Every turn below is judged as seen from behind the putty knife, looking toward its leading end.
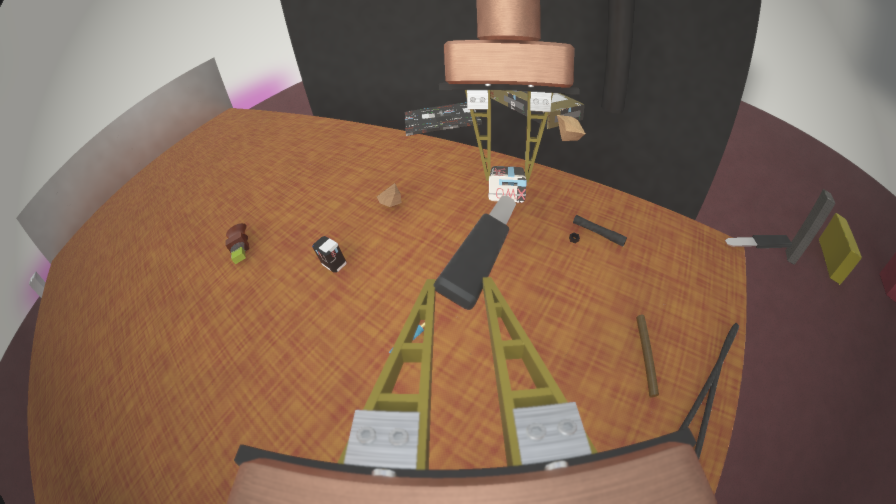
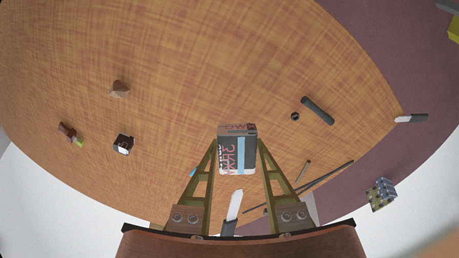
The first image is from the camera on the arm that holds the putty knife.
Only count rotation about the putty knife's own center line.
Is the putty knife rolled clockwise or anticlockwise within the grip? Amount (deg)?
clockwise, 27°
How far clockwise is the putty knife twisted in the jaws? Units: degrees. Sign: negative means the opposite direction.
27
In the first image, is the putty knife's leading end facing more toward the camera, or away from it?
away
